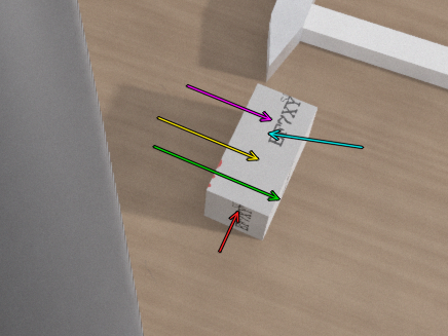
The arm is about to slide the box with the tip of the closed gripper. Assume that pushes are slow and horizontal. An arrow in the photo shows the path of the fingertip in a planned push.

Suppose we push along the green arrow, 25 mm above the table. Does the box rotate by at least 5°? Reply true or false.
true
